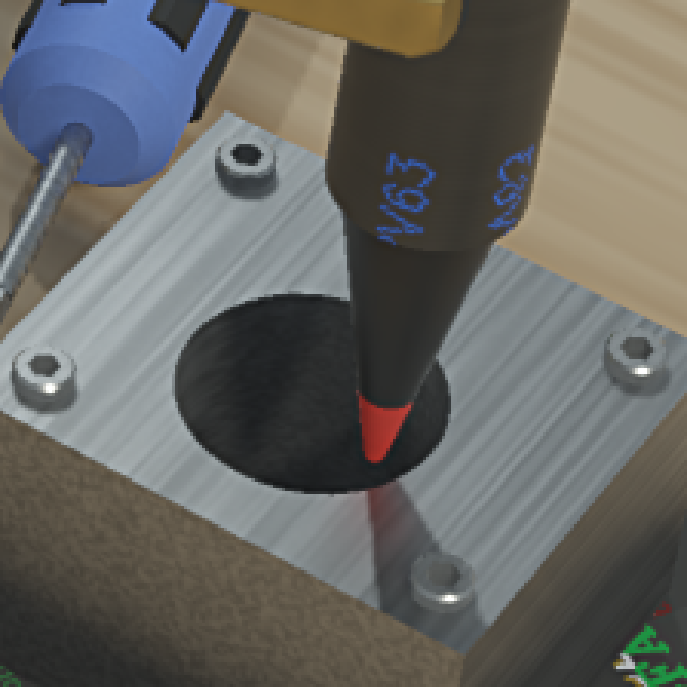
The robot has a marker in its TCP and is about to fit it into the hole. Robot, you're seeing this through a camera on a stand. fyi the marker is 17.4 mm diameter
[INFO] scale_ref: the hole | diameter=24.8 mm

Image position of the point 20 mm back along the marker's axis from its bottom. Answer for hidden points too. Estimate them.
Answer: [405, 290]

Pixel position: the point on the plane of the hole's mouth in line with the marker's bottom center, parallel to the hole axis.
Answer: [374, 455]

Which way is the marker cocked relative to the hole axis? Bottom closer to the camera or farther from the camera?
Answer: closer

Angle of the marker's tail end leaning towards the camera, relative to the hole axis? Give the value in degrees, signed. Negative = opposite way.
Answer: -2.0

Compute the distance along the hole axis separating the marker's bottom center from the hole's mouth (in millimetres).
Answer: 0

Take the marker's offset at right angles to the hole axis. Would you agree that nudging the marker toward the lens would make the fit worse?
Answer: Yes

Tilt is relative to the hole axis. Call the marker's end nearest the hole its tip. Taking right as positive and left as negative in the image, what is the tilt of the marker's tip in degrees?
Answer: -1.7°

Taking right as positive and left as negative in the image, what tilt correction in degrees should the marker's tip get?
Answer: 1.7°

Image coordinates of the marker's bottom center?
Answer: [374, 454]

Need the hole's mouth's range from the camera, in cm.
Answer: 51.6 cm

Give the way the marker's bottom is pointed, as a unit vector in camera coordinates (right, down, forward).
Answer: [-0.06, 0.76, 0.65]

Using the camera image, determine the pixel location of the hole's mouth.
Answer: [311, 392]
